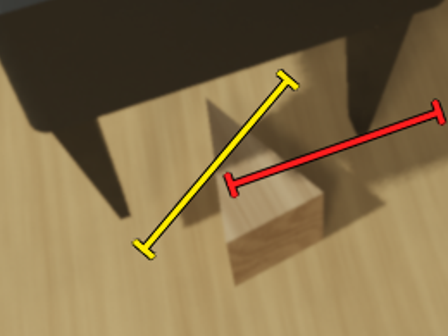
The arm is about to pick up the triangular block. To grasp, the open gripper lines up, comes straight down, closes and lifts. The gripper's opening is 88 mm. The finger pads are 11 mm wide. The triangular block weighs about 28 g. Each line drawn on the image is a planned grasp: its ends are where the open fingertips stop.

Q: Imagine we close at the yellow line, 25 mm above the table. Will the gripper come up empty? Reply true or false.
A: false
